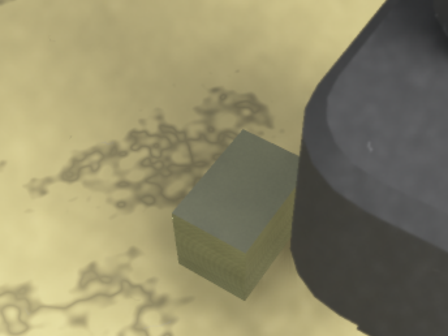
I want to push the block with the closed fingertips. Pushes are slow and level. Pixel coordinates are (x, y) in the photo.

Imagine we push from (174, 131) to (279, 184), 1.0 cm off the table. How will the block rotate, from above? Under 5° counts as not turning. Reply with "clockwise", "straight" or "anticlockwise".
clockwise

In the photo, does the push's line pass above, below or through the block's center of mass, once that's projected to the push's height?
Above it
